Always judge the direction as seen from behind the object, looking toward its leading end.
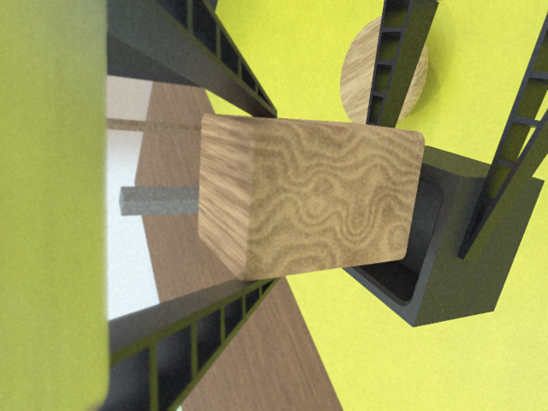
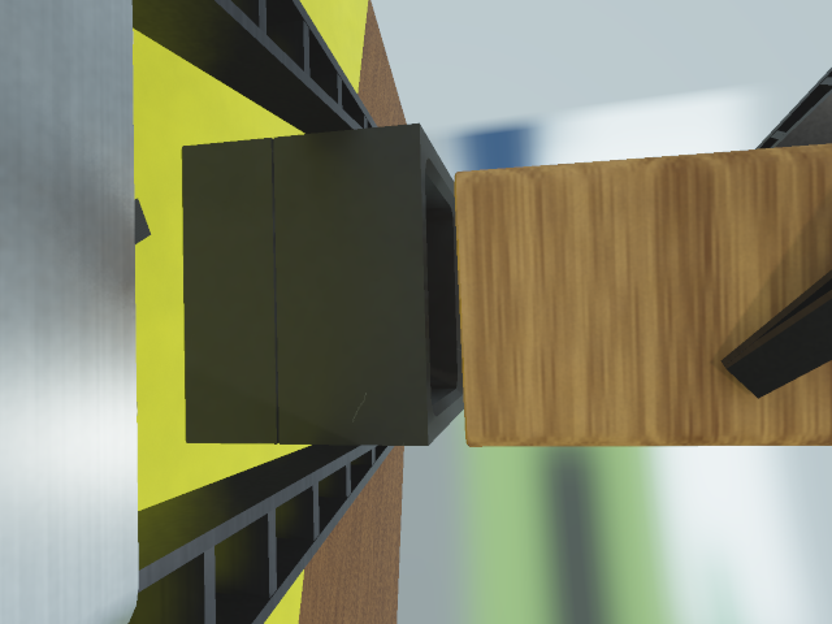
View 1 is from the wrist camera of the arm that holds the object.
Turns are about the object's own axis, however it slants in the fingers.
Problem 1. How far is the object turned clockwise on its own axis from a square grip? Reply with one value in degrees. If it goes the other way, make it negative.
+17
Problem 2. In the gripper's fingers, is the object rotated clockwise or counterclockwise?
clockwise
